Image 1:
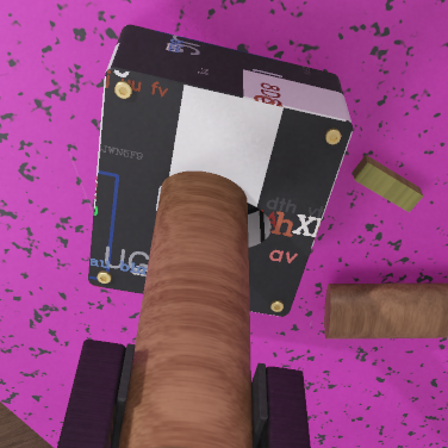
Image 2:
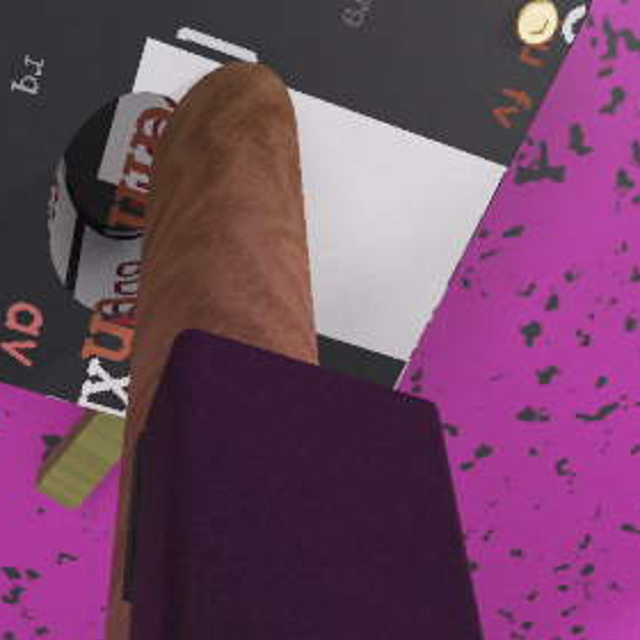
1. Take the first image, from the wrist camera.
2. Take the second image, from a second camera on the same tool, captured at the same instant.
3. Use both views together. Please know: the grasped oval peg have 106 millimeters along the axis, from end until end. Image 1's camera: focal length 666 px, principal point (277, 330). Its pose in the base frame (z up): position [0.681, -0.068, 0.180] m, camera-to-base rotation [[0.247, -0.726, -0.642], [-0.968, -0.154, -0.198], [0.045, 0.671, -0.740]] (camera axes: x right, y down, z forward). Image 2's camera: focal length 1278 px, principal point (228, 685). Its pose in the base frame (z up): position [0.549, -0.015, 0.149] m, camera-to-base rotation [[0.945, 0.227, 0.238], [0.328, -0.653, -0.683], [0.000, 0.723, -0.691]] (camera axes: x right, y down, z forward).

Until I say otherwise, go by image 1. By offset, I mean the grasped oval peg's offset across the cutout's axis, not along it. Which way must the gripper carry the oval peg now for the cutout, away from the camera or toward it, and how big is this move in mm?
Away from the camera, 10.5 mm.
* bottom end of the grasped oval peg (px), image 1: (204, 196)
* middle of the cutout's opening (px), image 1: (226, 223)
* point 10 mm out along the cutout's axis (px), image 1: (225, 240)
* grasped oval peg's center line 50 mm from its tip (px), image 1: (197, 296)
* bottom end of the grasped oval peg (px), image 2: (221, 173)
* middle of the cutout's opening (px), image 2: (128, 209)
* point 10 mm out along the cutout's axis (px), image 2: (124, 248)
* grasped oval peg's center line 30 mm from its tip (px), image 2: (219, 299)
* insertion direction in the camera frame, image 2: [0.00, -0.72, 0.69]
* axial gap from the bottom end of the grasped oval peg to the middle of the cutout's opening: 1.3 mm
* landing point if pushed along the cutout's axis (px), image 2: (221, 168)
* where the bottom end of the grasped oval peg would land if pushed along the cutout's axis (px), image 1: (204, 193)
